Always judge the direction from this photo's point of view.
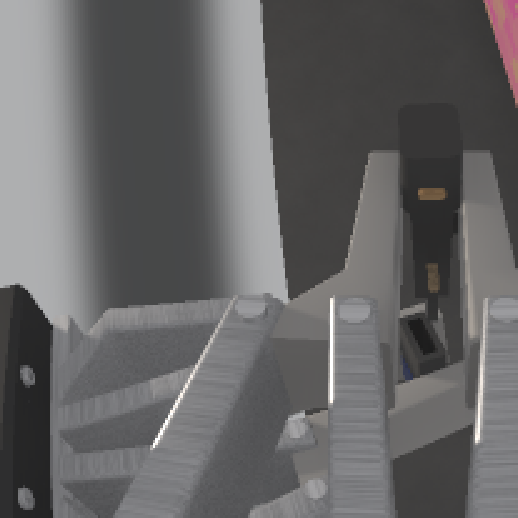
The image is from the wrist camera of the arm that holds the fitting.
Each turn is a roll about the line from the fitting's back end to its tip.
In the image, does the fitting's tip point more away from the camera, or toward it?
Away
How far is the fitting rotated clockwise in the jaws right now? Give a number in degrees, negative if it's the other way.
-3
